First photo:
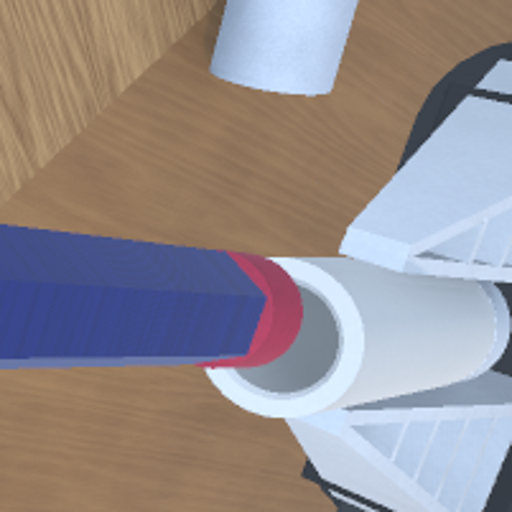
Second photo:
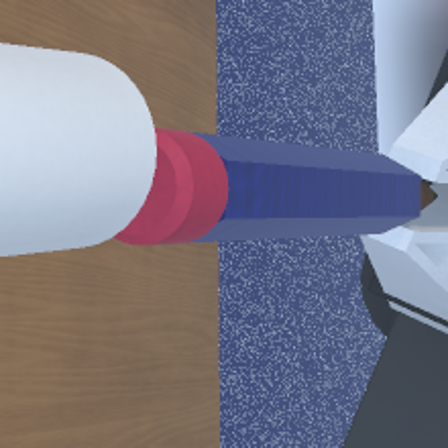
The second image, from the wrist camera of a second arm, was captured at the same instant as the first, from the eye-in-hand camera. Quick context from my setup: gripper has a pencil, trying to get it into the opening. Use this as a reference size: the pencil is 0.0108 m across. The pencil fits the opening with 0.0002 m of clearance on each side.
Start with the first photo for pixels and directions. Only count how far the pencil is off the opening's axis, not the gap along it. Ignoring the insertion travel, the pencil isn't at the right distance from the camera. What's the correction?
Move it farther from the camera.
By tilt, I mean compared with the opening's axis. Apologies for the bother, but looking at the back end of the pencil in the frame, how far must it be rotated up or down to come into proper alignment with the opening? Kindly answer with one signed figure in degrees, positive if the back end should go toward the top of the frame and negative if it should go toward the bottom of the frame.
-2.5°
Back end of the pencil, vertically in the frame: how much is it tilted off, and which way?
2.5°, up
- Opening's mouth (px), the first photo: (276, 337)
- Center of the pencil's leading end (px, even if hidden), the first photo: (246, 310)
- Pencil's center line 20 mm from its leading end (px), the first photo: (146, 305)
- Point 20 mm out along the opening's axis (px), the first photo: (186, 345)
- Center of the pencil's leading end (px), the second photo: (131, 185)
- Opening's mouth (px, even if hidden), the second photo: (68, 150)
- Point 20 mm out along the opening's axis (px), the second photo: (188, 150)
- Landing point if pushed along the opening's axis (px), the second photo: (68, 187)
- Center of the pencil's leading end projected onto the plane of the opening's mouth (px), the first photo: (286, 308)
